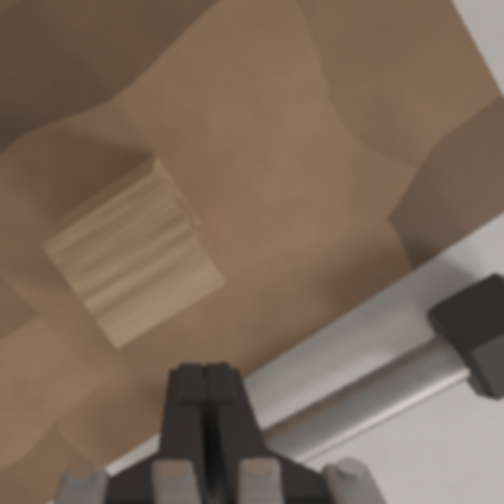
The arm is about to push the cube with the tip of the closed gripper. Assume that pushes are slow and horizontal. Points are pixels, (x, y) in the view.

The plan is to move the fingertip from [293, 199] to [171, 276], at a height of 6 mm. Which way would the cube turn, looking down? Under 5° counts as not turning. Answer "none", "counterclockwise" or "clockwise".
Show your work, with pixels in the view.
In the view, it goes mostly left.
The center of mass is at [137, 246]. Projected to the push's height, it's at [139, 235].
The push's line passes below the center of mass.
Pushing left, below the center of mass, turns it clockwise.
Answer: clockwise
